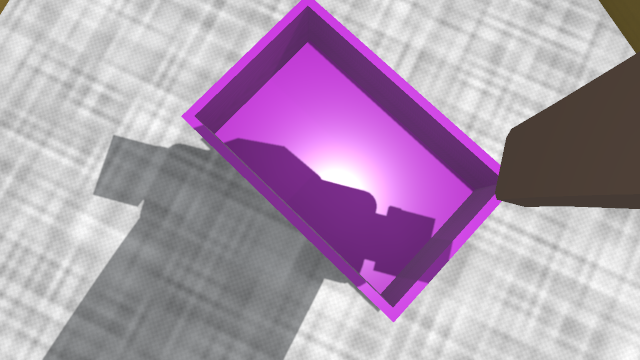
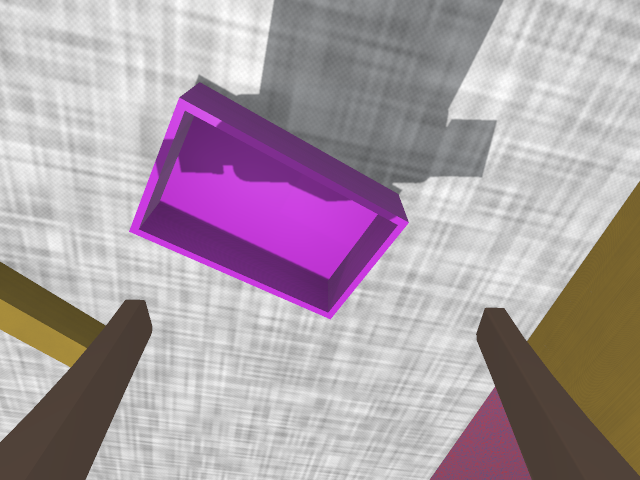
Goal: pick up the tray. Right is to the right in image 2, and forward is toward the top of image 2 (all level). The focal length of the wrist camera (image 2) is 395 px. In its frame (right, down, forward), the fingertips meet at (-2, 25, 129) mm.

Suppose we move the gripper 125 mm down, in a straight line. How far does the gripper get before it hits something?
About 110 mm
